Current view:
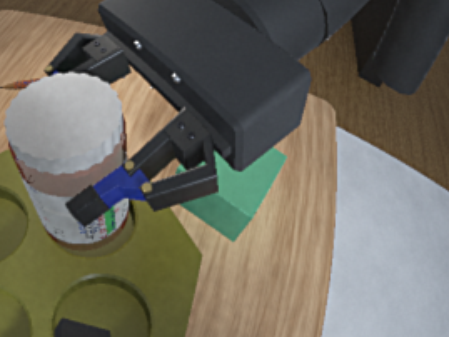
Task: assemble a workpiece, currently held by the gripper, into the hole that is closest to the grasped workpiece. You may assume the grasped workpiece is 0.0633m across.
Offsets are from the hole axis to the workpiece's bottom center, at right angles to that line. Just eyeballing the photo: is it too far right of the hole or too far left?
It's too far left.
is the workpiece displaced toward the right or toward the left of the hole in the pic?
toward the left
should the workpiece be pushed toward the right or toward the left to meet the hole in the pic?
toward the right
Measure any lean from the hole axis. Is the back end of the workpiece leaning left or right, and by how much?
Left, 6°
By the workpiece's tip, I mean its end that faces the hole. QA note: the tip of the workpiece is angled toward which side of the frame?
Right
